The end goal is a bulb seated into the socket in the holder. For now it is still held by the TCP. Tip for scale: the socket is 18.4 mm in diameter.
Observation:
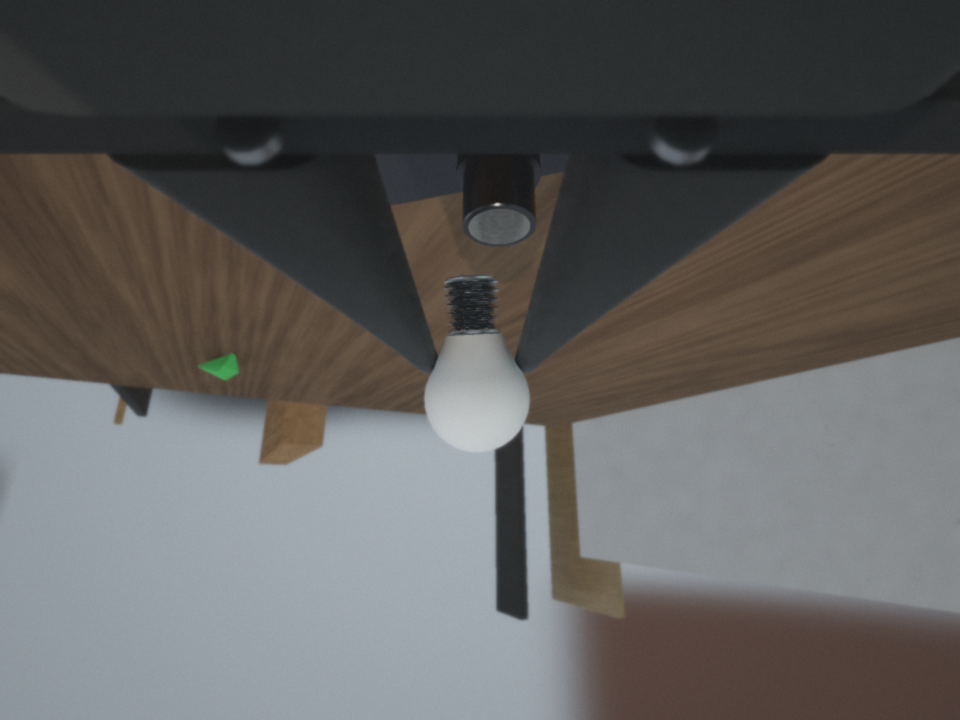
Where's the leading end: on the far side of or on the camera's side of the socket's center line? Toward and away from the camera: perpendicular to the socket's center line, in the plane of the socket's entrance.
far side
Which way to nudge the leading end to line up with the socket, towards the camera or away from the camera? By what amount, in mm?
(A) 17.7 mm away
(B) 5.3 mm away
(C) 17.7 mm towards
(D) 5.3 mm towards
D
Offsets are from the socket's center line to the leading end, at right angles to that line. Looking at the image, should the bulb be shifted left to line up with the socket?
No
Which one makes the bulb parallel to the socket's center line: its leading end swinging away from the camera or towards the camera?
away
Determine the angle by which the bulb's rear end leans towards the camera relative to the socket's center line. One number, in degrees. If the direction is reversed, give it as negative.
-21
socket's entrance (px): x=499, y=227
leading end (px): x=470, y=278
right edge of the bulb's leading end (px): x=496, y=276
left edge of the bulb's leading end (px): x=445, y=279
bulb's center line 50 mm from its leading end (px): x=479, y=441
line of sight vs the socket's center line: 56°
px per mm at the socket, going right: 3.3
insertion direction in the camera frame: [0.00, -0.95, 0.30]
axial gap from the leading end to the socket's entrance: 14.1 mm
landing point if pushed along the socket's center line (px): x=471, y=237
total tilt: 21°
